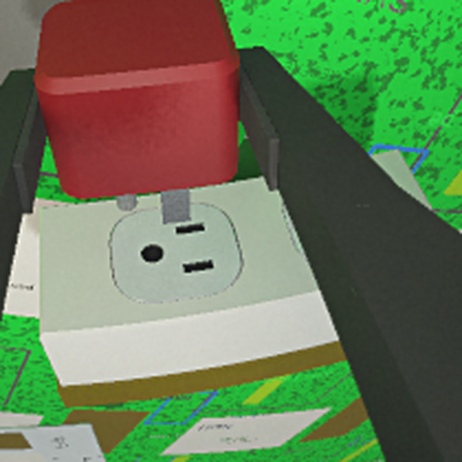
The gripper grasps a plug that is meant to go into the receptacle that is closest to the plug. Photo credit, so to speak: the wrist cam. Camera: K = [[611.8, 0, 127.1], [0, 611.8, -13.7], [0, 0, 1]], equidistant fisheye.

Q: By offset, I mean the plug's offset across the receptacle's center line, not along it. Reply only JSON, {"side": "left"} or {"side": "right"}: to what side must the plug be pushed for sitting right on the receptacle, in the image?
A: {"side": "right"}

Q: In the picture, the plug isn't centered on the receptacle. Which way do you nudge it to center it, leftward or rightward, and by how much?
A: Rightward, 4.6 mm

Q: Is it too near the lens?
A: Yes

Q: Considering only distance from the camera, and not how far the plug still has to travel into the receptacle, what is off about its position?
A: It is too close to the camera

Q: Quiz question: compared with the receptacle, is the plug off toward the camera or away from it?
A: Toward it
